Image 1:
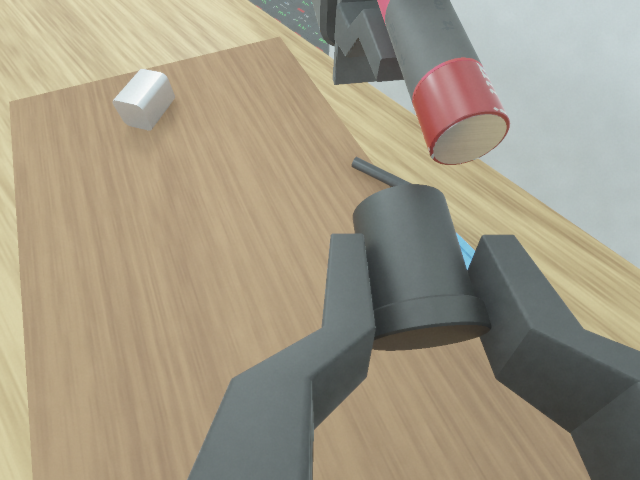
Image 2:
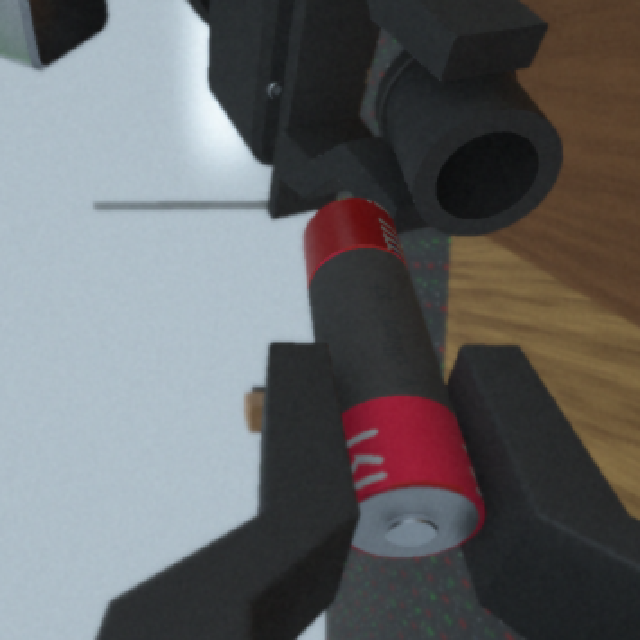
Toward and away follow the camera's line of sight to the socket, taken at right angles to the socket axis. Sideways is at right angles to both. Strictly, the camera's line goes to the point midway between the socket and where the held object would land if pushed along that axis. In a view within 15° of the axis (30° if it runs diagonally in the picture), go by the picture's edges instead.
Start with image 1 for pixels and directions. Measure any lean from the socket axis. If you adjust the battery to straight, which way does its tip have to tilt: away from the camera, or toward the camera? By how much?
Toward the camera, 2 degrees

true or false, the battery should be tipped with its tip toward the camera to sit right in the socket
true

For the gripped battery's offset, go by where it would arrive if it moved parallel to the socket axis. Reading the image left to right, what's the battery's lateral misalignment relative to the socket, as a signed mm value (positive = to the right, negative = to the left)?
+21.6 mm

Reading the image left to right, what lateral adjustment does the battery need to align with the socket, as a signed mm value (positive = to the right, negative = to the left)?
-21.6 mm

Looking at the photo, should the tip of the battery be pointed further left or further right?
It should be pointed further left.

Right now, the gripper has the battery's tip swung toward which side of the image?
Right

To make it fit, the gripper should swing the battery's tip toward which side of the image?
Left

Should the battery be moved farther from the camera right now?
Yes

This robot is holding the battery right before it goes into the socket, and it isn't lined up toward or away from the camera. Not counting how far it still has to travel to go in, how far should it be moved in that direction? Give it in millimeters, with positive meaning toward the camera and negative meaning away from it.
-17.1 mm
